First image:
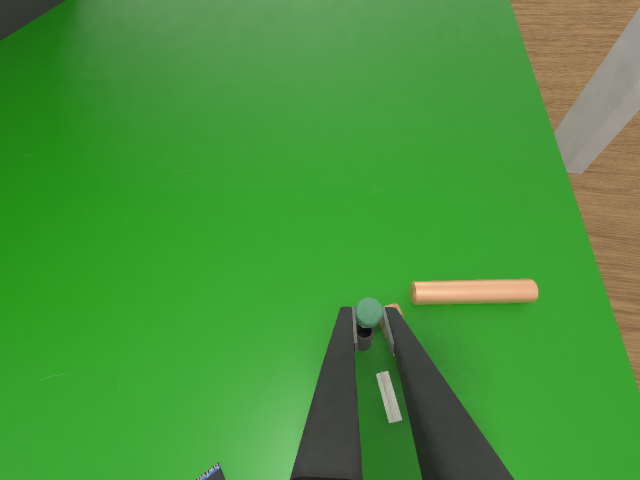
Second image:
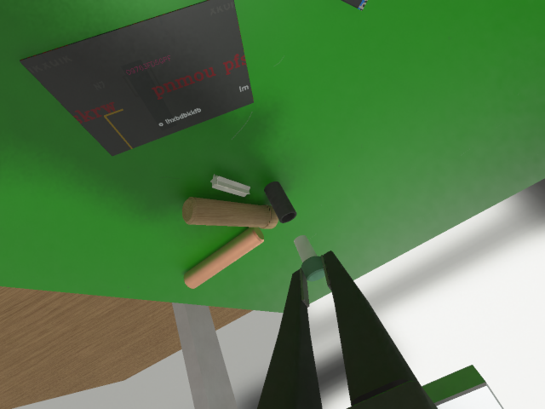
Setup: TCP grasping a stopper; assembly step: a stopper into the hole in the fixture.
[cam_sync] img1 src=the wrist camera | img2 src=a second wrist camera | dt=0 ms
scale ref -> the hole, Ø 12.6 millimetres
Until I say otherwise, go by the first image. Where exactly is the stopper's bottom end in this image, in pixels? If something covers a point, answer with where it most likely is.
(365, 320)
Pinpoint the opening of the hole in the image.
(364, 329)
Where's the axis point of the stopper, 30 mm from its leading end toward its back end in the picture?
(368, 311)
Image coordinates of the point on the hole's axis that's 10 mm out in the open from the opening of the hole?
(364, 325)
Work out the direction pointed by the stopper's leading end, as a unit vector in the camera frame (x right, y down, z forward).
[0.07, 0.42, 0.91]
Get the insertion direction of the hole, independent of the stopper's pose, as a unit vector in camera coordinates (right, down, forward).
[0.07, 0.55, 0.83]
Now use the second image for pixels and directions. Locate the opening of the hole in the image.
(288, 217)
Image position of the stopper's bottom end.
(300, 239)
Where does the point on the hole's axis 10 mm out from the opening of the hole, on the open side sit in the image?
(293, 227)
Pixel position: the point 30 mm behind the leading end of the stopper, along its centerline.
(316, 272)
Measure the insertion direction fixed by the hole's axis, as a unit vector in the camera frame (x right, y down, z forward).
[-0.40, -0.77, 0.49]
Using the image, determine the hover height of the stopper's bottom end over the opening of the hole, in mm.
22.0 mm
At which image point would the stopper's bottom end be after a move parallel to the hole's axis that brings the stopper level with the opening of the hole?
(288, 217)
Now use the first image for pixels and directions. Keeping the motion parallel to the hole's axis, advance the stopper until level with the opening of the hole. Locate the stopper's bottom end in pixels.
(364, 329)
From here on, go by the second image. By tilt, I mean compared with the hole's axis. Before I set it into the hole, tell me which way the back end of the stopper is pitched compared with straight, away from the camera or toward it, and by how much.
Toward the camera by 8°
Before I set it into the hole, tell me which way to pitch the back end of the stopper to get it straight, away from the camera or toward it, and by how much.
Away from the camera by 8°
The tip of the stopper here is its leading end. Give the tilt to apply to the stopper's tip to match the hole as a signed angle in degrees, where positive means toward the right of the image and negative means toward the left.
-2°
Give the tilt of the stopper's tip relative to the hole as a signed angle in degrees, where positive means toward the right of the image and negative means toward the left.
+2°
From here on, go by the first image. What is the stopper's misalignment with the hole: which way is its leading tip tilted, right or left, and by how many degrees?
Left, 2 degrees
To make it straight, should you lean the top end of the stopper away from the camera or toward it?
away
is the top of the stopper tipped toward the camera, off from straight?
yes
